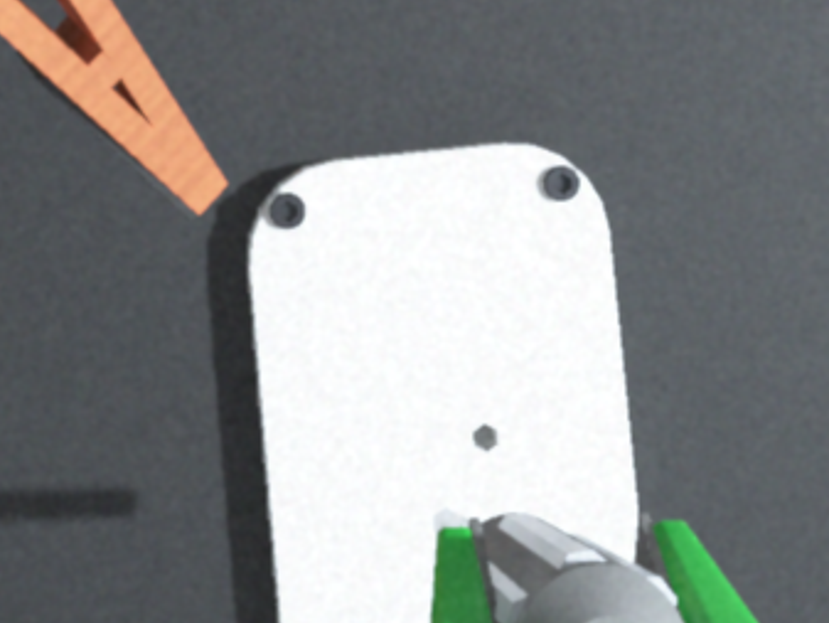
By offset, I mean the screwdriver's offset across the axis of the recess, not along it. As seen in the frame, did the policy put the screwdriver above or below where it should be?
Below

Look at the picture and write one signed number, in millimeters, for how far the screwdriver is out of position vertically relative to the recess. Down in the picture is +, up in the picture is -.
+3.0 mm

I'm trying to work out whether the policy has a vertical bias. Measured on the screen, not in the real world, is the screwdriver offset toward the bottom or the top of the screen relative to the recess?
Bottom

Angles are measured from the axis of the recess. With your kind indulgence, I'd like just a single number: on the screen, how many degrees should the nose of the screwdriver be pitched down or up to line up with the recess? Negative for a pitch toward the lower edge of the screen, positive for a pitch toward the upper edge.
+8°

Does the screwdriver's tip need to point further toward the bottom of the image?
No

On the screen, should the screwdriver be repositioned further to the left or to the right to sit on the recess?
It should be repositioned further to the right.
